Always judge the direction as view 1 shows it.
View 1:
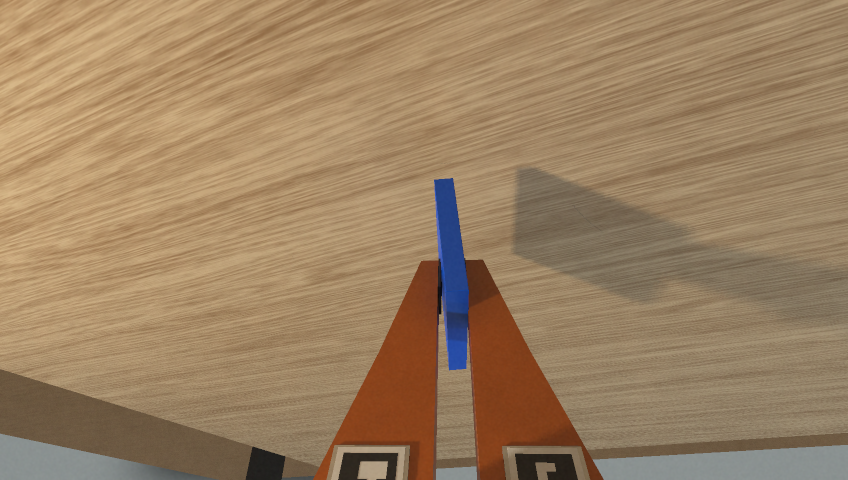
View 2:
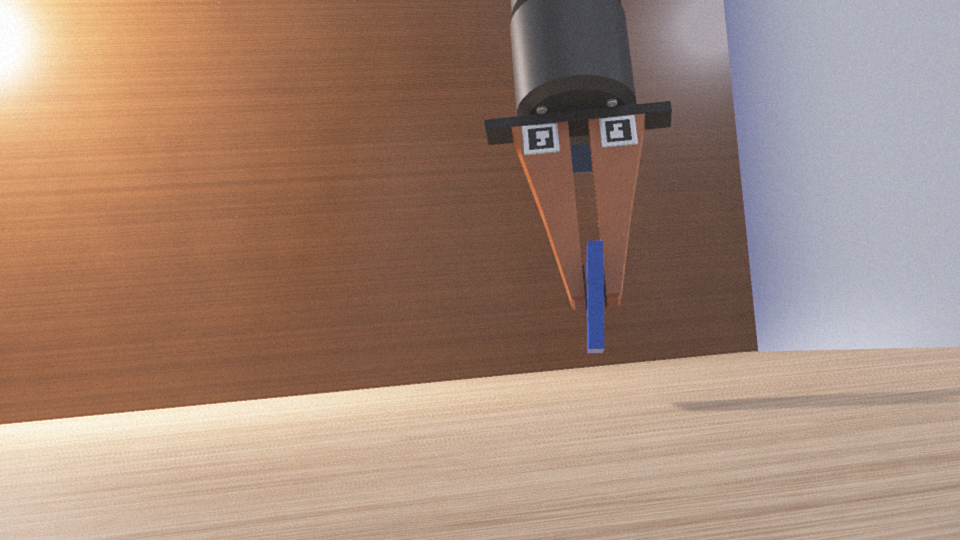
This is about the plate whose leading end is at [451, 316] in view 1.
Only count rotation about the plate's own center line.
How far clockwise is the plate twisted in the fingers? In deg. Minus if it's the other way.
-5
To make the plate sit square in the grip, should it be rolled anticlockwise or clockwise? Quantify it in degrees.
Clockwise, 5°
